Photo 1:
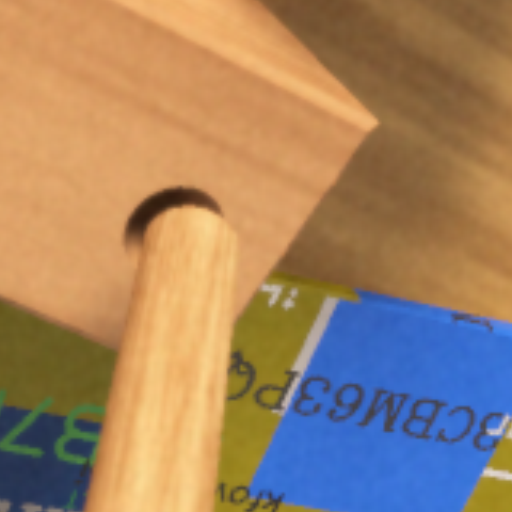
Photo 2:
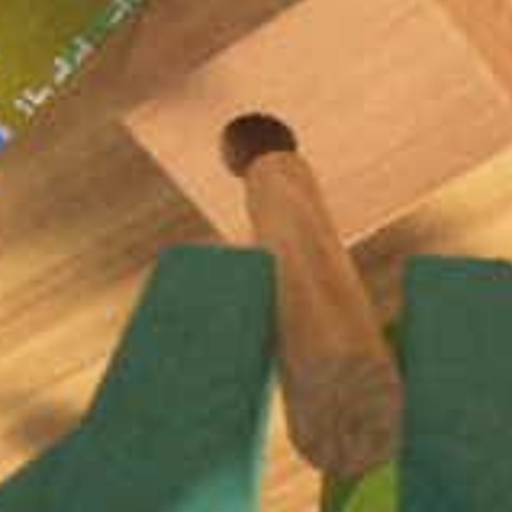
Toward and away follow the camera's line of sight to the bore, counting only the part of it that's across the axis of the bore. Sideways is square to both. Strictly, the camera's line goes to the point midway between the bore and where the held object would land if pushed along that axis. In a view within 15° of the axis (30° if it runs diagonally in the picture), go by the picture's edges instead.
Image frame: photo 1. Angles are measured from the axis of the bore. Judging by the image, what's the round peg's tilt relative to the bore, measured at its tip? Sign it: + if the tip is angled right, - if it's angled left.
19.7°

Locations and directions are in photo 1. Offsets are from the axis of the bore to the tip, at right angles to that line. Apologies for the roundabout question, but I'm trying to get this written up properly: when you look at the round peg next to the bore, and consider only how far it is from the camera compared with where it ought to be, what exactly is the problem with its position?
It's too close to the camera
